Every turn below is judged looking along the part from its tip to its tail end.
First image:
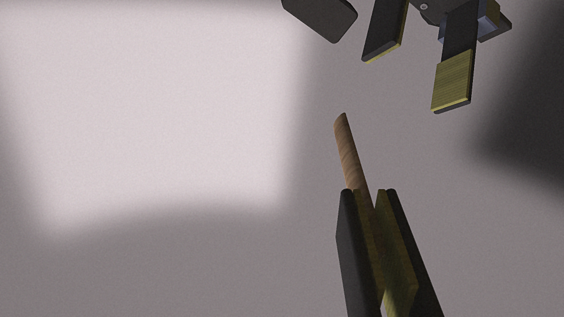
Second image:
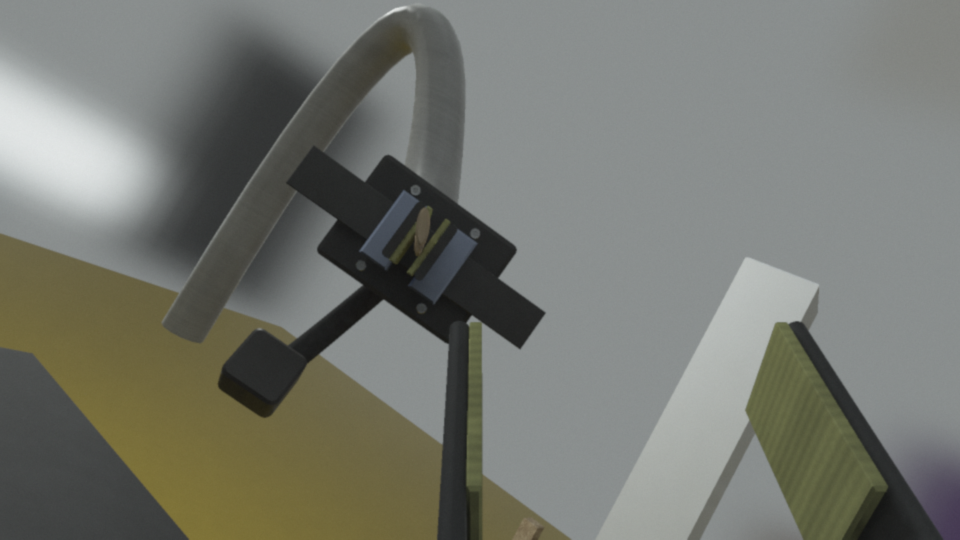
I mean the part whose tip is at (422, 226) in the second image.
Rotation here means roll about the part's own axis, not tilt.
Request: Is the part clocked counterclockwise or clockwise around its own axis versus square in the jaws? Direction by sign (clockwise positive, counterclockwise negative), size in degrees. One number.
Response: -29
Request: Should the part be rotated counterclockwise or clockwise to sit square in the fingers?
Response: clockwise
